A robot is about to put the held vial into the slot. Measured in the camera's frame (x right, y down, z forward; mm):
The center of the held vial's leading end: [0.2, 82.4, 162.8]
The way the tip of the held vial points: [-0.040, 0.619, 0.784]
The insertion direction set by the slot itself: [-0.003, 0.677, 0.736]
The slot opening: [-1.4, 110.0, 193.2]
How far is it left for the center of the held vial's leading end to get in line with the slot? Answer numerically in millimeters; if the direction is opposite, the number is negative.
+1.4
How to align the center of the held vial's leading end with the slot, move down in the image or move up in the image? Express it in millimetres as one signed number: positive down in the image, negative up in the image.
-0.2
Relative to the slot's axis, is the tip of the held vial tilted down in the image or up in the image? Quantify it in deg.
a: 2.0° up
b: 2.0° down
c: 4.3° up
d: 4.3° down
c
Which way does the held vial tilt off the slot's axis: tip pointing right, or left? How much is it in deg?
Left, 2.1°
